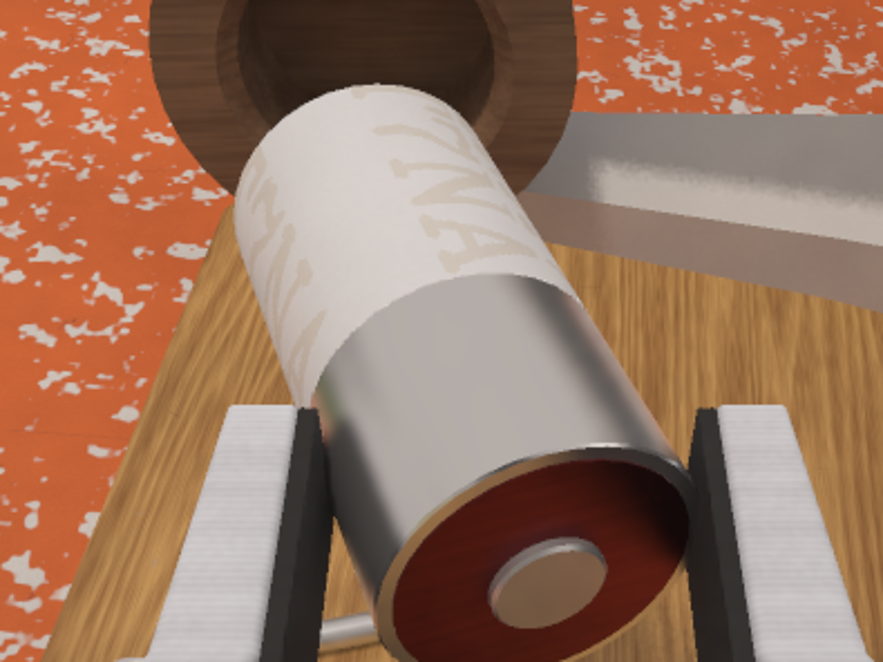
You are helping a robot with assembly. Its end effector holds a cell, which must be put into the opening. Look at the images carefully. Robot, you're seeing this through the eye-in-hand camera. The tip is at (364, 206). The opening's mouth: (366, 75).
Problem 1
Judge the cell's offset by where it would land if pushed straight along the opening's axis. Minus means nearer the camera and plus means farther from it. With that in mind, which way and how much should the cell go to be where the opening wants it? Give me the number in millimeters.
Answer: -3.8 mm

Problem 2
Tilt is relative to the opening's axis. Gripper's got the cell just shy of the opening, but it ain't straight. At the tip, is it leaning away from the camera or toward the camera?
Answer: Away

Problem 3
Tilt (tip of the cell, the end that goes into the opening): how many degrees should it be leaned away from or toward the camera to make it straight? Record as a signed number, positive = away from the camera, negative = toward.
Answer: -6°

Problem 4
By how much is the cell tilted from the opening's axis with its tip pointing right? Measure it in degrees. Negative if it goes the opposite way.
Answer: -18

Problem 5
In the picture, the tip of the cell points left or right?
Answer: left

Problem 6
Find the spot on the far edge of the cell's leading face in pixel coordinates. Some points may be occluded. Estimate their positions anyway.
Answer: (359, 313)

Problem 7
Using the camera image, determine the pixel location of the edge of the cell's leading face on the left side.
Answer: (232, 214)

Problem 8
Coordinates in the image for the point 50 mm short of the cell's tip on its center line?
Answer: (544, 577)

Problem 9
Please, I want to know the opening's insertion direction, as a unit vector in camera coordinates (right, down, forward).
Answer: [-0.03, -0.79, 0.61]

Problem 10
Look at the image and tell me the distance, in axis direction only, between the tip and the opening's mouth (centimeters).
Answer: 1.70 cm

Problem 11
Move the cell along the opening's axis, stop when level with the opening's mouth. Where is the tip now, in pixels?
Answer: (371, 108)
